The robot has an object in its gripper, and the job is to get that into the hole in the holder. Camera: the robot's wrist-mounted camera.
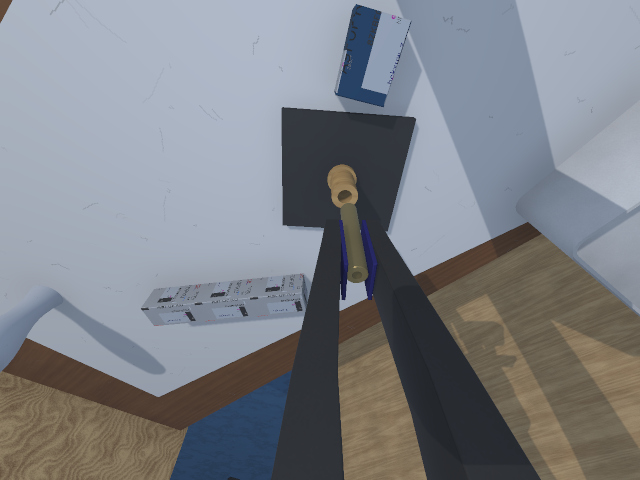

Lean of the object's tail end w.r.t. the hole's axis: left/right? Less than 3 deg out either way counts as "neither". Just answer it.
neither
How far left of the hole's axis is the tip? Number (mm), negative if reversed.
-1
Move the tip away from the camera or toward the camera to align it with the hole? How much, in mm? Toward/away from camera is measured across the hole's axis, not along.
Away, 4 mm
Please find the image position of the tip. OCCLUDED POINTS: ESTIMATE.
(348, 210)
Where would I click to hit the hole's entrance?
(344, 196)
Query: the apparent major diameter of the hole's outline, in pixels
15 px
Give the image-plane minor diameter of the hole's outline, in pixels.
13 px
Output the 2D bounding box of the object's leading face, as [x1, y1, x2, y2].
[340, 202, 356, 217]
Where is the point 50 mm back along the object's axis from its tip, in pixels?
(355, 266)
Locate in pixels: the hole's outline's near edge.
(343, 190)
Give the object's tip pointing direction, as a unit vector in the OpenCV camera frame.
[0.02, -0.57, 0.82]
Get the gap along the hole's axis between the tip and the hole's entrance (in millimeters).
26 mm
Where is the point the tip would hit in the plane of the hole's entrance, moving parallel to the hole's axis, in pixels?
(345, 191)
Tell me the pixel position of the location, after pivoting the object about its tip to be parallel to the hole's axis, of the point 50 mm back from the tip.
(358, 266)
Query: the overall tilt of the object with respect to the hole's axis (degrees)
1 deg
